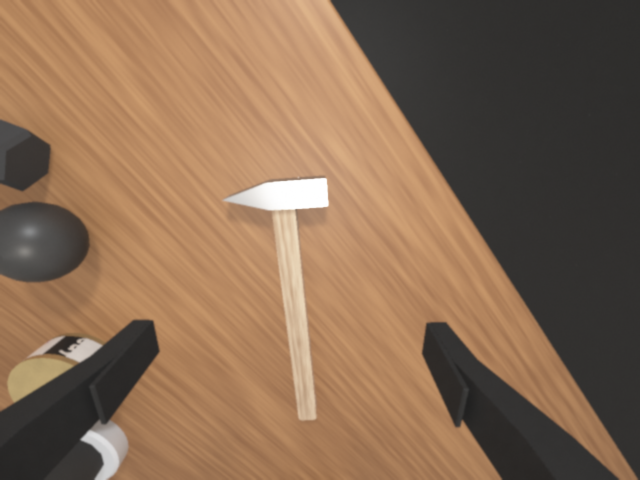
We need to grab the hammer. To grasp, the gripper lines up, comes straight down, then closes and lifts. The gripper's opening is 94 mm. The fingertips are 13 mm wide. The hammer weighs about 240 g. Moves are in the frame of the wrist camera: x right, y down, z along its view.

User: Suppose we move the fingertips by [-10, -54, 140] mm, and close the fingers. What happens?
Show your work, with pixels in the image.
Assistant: Open fingertips: [238, 215] and [352, 216]
Their height above the table: 6 mm
Way in: clear.
The fingers overlap it by 9 mm from their tips.
Width at the pads: 18 mm
Once gripped, the pads press on it head-on.
Weight: about 240 g
Center of mass: [288, 216], 2 mm horizontally from the middle of where it's gripped
The pads can hold that.
Answer: It's held firmly, and lifts cleanly.
